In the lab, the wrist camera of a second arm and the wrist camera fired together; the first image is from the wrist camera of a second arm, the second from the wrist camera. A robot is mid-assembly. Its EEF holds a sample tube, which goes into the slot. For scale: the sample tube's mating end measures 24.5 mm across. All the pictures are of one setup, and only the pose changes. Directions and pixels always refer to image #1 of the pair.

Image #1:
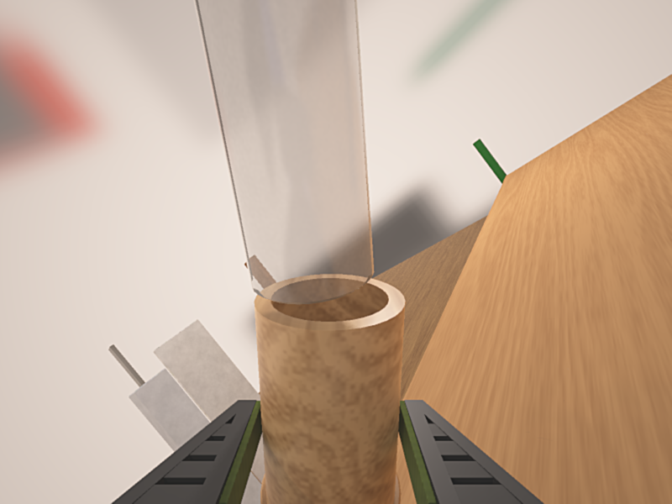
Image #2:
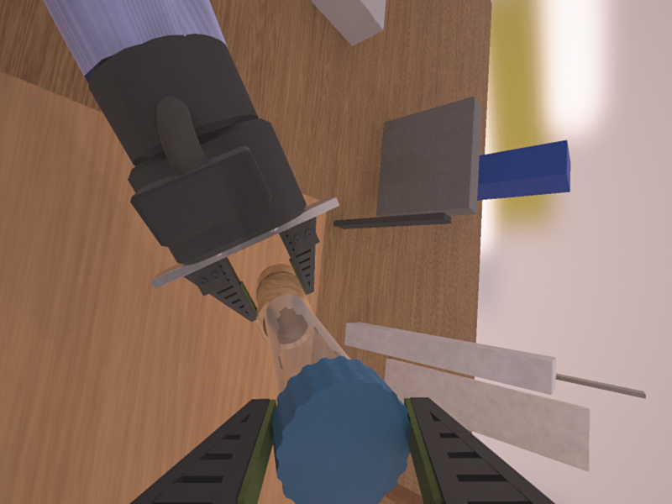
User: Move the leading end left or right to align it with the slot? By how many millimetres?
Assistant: 3.5 mm right
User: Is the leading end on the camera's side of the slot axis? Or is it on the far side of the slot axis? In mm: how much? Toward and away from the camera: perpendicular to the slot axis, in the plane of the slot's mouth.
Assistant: 6.5 mm to the camera's side
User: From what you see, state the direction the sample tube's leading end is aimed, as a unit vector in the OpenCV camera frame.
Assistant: [0.10, 0.94, 0.32]

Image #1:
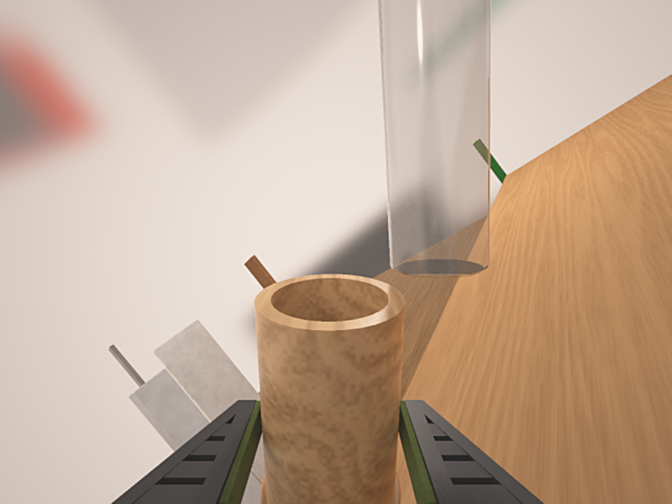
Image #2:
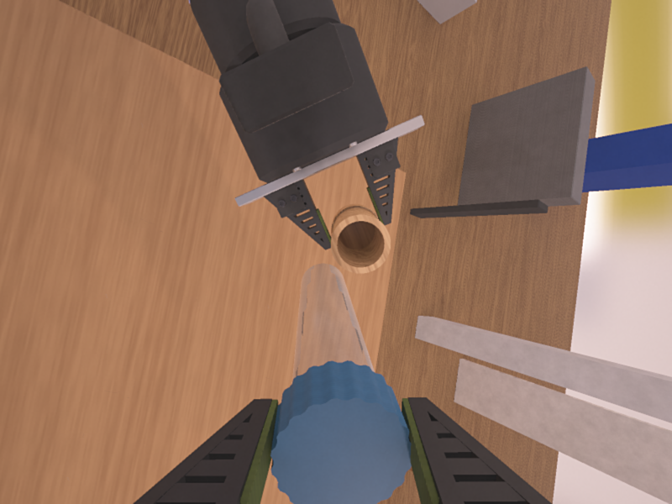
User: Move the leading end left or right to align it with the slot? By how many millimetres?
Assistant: 25.7 mm left
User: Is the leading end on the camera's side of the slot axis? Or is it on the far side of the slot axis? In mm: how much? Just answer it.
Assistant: 16.6 mm to the far side
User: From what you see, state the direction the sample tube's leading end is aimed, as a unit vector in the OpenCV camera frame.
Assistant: [0.08, 0.98, 0.17]

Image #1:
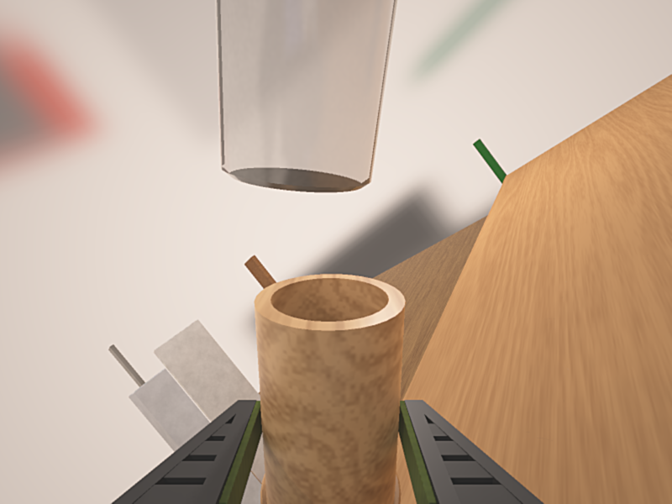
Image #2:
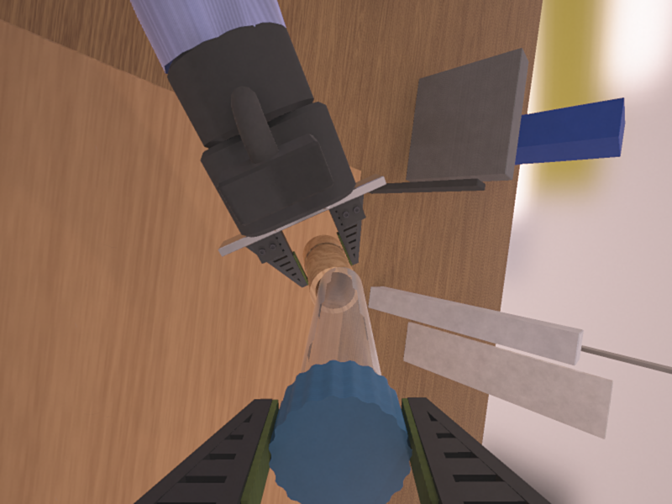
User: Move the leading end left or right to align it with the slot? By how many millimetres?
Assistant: 5.8 mm right
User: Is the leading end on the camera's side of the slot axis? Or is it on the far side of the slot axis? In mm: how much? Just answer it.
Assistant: 13.0 mm to the camera's side
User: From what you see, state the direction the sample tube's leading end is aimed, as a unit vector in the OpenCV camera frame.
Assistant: [-0.10, 0.92, 0.37]

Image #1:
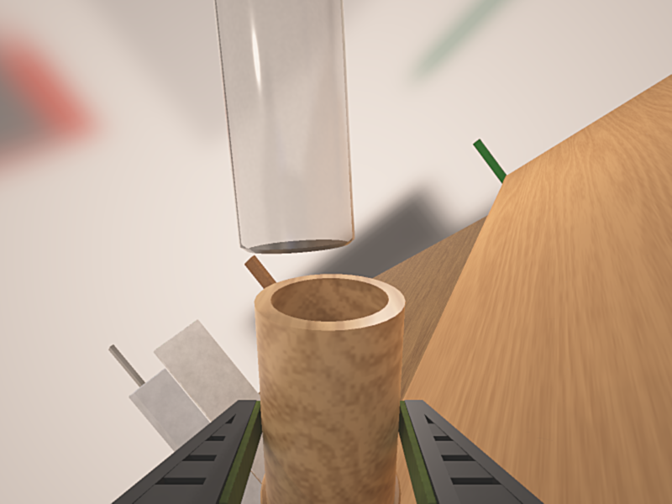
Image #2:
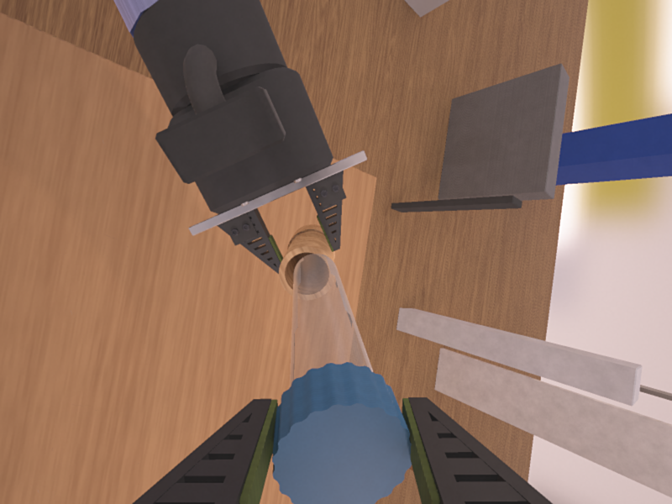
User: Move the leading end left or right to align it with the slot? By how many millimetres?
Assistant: 6.8 mm right
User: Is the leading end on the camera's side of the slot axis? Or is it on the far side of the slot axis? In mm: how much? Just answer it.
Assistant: 0.8 mm to the camera's side
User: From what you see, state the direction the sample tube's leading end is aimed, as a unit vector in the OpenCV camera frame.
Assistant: [0.06, 0.99, 0.15]

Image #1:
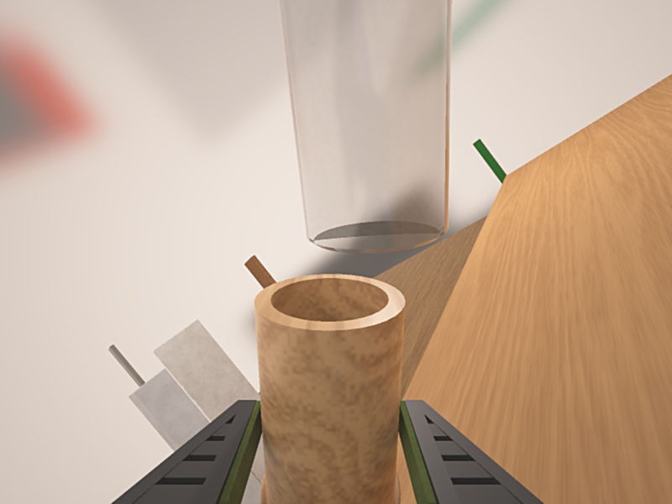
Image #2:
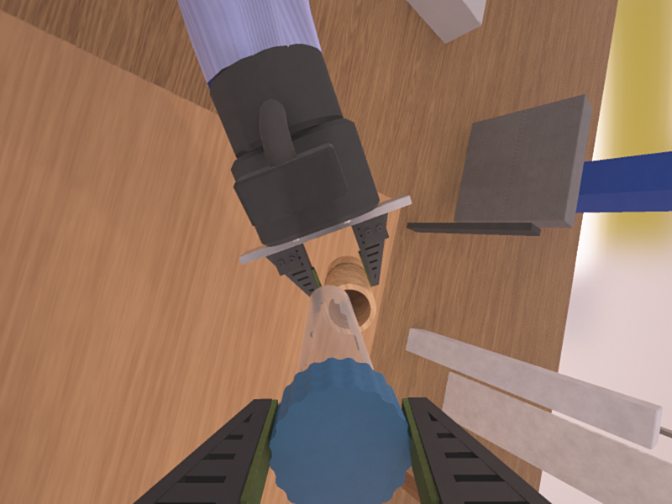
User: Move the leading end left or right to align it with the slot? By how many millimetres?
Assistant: 8.9 mm left
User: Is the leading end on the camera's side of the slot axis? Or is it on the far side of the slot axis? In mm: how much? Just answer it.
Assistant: 12.0 mm to the camera's side
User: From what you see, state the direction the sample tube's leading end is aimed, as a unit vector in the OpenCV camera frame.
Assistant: [0.09, 0.95, 0.29]

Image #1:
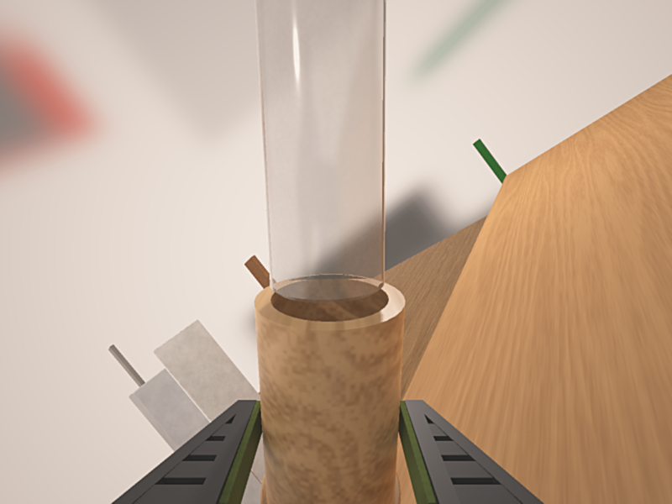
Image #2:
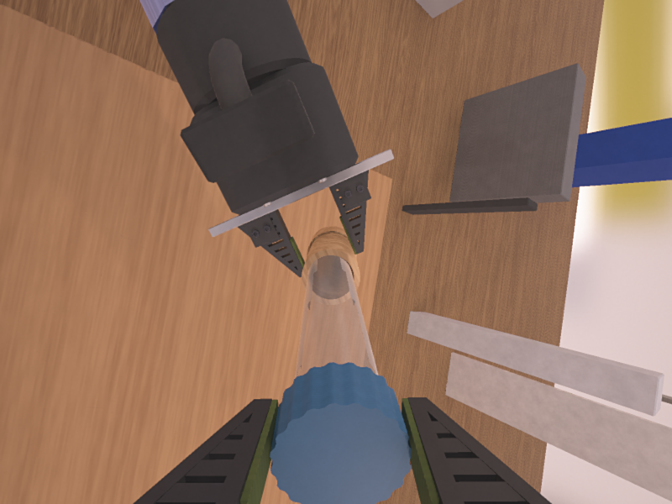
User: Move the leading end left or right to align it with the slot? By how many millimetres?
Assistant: 0.5 mm right
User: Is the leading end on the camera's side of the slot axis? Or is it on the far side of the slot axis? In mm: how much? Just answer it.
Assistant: 2.5 mm to the camera's side
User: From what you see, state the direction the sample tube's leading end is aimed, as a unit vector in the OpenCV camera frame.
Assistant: [0.02, 0.99, 0.17]
